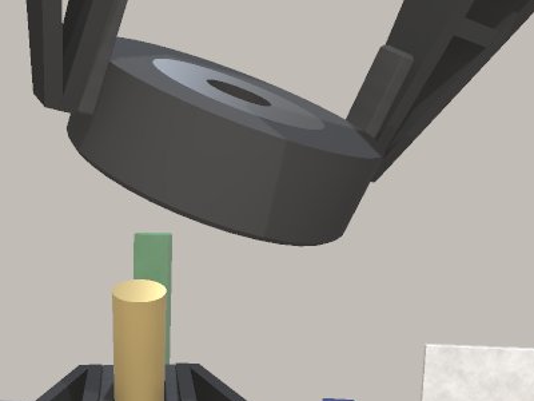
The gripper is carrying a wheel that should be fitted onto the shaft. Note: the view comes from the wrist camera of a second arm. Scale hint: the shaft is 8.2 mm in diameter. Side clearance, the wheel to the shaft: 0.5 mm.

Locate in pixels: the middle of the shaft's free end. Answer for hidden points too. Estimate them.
[139, 290]

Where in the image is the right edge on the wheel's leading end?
[338, 224]

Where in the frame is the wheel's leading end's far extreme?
[200, 141]

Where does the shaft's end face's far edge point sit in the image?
[140, 279]

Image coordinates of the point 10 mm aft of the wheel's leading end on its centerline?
[233, 106]

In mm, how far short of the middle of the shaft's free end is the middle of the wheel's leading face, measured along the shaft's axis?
17.3 mm

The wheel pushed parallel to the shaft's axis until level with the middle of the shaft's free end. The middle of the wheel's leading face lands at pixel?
[200, 292]

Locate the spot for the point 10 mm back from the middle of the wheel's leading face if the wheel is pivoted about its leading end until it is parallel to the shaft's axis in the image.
[208, 102]

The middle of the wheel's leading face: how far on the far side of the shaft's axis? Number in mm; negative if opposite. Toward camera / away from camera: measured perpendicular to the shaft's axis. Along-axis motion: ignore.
-0.2

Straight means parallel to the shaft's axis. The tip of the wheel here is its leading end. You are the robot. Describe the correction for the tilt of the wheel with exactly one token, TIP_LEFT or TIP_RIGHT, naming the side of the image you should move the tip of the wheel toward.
TIP_RIGHT

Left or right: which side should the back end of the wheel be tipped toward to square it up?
Left

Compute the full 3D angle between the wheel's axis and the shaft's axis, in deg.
19 degrees
